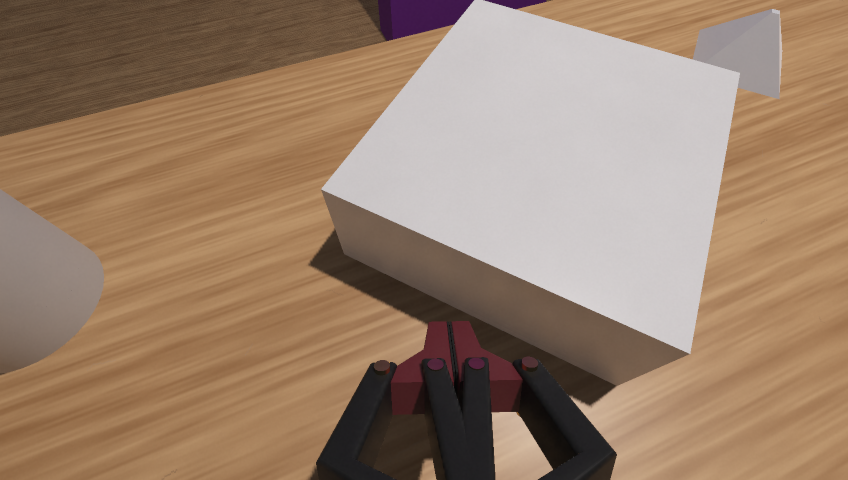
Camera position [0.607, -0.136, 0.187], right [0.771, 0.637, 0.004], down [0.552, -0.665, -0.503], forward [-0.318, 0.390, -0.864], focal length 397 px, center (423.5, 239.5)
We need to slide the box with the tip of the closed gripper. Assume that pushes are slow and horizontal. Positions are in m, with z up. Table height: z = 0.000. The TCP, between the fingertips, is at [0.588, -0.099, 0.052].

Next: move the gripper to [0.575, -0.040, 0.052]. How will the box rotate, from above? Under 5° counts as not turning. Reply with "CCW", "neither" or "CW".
neither

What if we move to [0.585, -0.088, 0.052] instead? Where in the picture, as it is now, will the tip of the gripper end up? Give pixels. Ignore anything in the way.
[462, 308]
